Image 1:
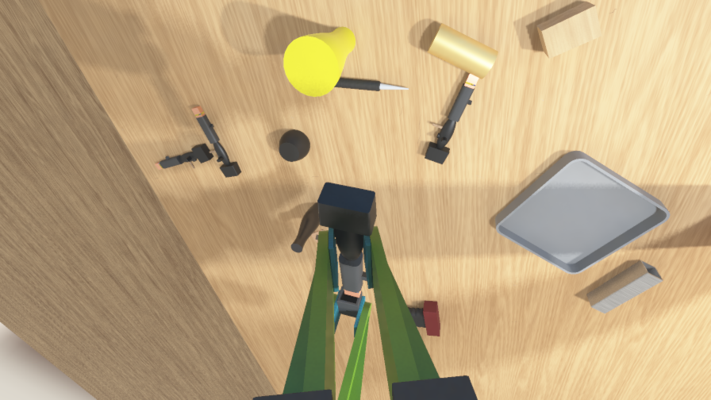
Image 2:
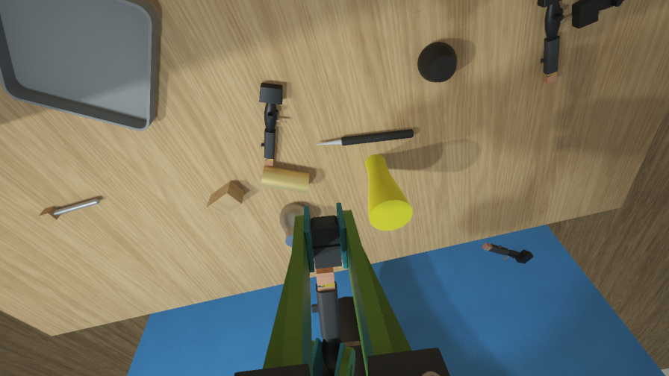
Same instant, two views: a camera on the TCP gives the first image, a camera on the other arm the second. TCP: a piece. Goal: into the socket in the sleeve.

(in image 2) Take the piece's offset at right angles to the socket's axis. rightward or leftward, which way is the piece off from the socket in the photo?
leftward
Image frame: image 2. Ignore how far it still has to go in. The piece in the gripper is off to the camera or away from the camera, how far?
Away from the camera, 1.3 mm.
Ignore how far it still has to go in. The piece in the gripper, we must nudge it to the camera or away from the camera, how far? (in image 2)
To the camera, 1.3 mm.
